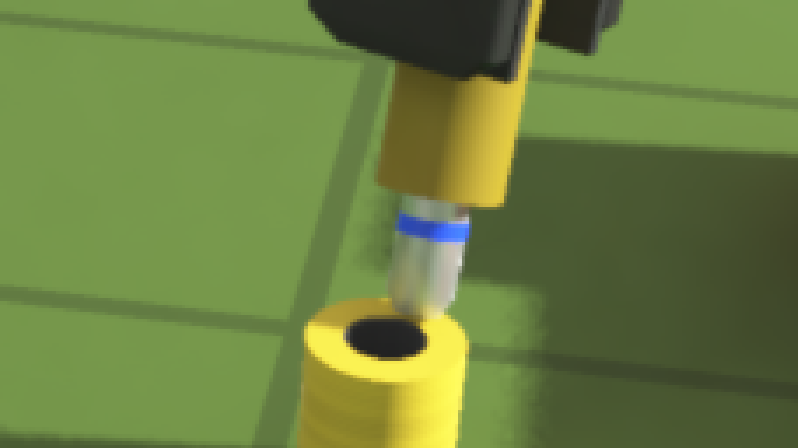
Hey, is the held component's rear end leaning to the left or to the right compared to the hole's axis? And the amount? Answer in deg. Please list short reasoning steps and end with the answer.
Lower end at (416, 312)
10 mm back along its center line: (441, 181)
If it were straight, that would be at (429, 193)
The difference has a component of 10.9 px to the right
At about 13.7 px/mm, that's 10.9 / 13.7 = 0.8 mm
Its rear end leans asin(0.8 / 10) = 5° that way, so its lower end points to the left
So: 5° right
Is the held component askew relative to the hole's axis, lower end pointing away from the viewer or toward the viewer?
Toward
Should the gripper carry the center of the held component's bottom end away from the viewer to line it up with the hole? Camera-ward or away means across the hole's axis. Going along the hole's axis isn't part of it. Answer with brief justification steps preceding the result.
Lower end at (416, 312), hole at (386, 338)
Gap along the axis ≈ 0.7 mm
Pushed straight in, it lands at (415, 320)
Its miss has a component of 20.3 px away from the viewer
Scale that way ≈ 6.83 px/mm
Offset = 20.3 / 6.83 = 3.0 mm
So: No
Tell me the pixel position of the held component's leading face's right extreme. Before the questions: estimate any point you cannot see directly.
(440, 316)
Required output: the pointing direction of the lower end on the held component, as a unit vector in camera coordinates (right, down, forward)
[-0.15, 0.95, 0.27]
